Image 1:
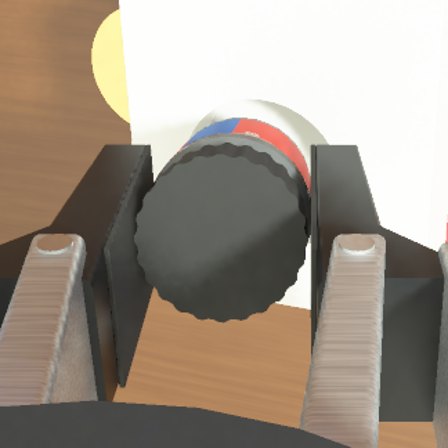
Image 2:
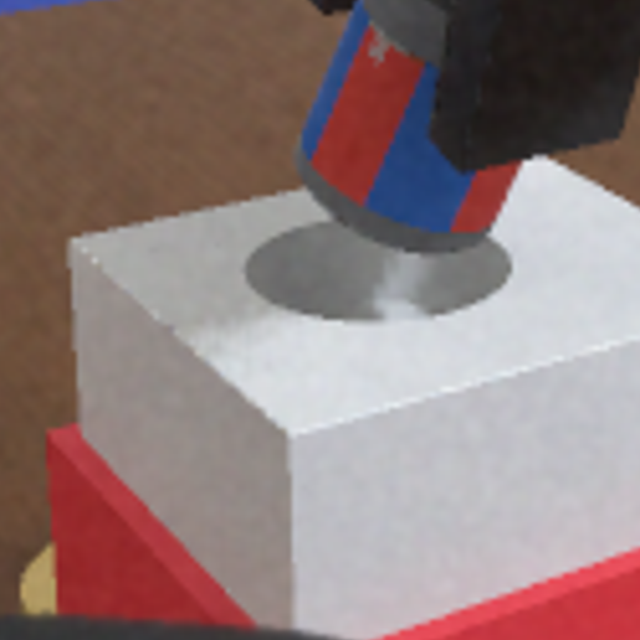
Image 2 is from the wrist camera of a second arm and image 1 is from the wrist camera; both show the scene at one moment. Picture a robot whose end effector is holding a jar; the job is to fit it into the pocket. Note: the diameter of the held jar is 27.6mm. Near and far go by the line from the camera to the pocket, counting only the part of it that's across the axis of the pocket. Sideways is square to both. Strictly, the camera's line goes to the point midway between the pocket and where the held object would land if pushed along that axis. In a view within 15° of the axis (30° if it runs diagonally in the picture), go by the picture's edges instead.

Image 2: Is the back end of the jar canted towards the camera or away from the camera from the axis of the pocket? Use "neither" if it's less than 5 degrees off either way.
Towards
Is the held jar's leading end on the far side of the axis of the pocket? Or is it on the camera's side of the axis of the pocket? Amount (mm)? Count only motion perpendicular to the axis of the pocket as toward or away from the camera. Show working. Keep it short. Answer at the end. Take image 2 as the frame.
Image 2: leading end at [388, 200], pocket at [378, 265]
Image 1: leading end at [242, 184], pocket at [261, 178]
Let g be the gap along the axis, d the offset away from image 2's camera, and s the offset to the right in image 2
s ≈ 1.3 mm
In image 2 it looks 8.4 mm out along the axis: 0.92 g + 0.4 d = 8.4
In image 1 it looks -2.1 mm across the axis (right is positive): -0.99 d - 0.13 s = -2.1
Solving: g = 8.3 mm, d = 2.0 mm
Answer: Far side, 2.0 mm
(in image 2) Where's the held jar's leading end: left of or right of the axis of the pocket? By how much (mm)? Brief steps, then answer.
Leading end at [388, 200], pocket at [378, 265]
Gap along the axis ≈ 8.2 mm
Pushed straight in, it lands at [388, 259]
Its miss has a component of 10.1 px right
Scale that way ≈ 7.64 px/mm
Offset = 10.1 / 7.64 = 1.3 mm
Answer: Right, 1.3 mm
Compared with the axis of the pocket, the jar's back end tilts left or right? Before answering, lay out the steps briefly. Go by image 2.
Leading end at [388, 200]
10 mm back along its center line: [416, 136]
If it were straight, that would be at [387, 128]
The difference has a component of 28.9 px right
At about 7.78 px/mm, that's 28.9 / 7.78 = 3.7 mm
Its back end leans asin(3.7 / 10) = 22° that way, so its leading end points left
Answer: Right
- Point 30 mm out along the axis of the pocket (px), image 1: [204, 246]
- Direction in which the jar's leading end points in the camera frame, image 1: [0.00, -0.18, 0.98]
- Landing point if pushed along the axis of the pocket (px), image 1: [256, 168]
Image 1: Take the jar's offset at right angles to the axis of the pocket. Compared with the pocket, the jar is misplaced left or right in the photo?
Left
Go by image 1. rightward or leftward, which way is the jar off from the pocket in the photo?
leftward
